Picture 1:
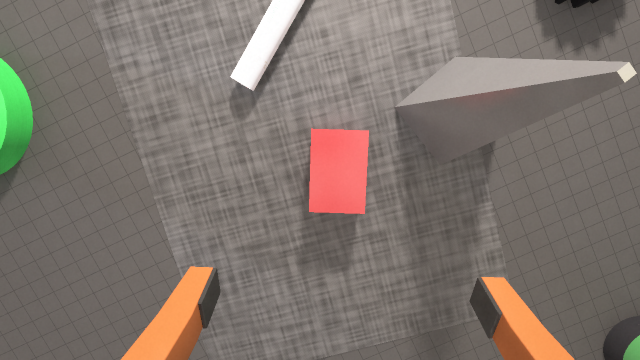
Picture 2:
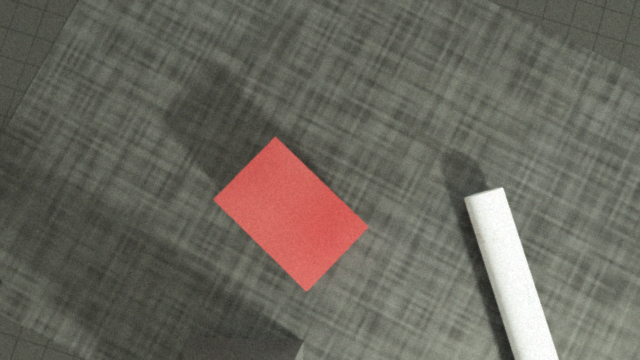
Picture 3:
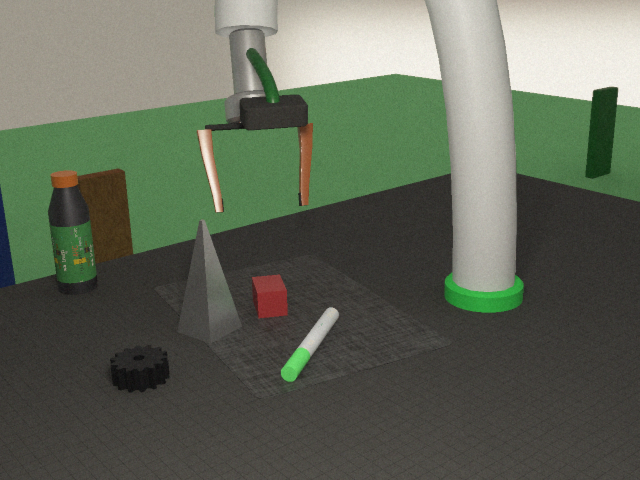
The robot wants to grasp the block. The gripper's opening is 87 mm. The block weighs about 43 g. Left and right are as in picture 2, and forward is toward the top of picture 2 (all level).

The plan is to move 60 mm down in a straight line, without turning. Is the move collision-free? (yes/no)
yes
